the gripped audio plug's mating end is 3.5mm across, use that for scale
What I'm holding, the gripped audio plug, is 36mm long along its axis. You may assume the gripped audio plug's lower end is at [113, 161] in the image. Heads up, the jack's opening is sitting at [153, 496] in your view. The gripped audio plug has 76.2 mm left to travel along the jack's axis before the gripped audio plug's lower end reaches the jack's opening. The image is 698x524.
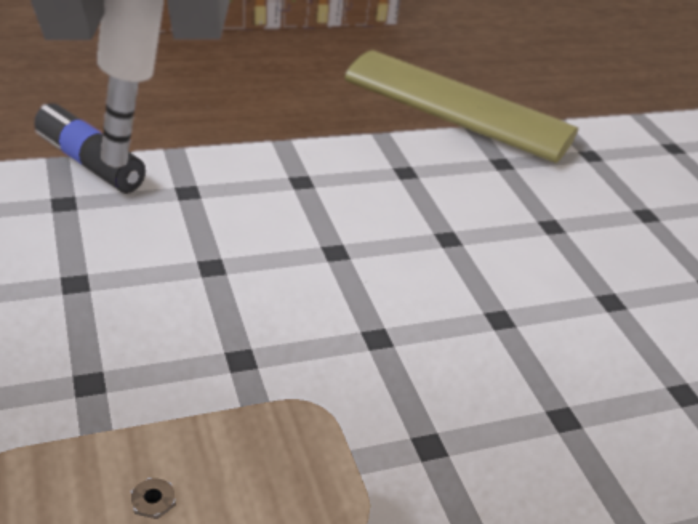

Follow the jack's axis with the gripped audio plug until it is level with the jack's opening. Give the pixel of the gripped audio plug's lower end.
[155, 481]
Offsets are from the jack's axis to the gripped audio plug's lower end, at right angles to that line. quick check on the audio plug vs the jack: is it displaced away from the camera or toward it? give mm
away from the camera, 3.5 mm
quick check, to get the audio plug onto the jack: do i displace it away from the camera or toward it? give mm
toward the camera, 3.5 mm
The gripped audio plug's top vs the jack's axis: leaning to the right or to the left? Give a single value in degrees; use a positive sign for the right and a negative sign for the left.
12
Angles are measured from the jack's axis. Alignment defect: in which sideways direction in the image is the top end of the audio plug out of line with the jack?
Right
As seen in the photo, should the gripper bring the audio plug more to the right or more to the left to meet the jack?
It should bring it more to the left.
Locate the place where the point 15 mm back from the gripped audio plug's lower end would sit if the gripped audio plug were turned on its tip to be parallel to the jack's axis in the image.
[99, 53]
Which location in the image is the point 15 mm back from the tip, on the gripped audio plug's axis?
[126, 58]
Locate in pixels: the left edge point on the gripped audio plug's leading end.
[104, 160]
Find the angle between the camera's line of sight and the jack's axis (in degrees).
34
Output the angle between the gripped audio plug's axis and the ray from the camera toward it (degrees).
56
